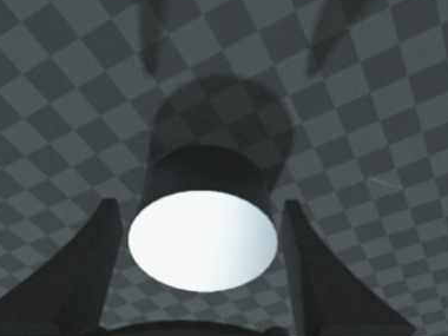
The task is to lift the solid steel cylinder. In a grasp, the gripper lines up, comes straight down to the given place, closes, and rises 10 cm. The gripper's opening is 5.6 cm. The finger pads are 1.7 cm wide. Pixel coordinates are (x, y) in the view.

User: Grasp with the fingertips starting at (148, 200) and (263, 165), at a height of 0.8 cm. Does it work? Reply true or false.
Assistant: false
